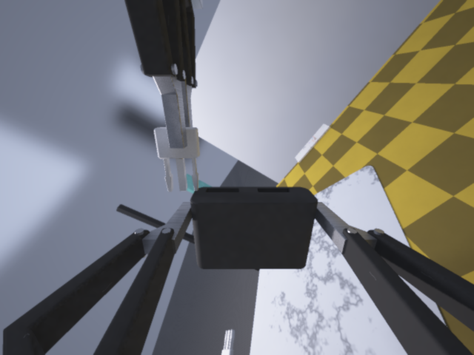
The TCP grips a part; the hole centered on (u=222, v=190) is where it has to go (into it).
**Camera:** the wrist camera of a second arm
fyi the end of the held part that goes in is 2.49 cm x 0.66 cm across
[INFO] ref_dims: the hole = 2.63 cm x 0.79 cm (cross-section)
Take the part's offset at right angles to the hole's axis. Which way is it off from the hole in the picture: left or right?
Left
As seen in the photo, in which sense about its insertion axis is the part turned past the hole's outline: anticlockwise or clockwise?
anticlockwise
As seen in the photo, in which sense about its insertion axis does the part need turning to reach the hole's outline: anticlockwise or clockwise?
clockwise
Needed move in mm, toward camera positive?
7.0 mm
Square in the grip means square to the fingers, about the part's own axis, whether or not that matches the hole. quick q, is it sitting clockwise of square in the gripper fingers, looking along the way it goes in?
no
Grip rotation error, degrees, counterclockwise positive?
+6°
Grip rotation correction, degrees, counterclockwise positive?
-6°
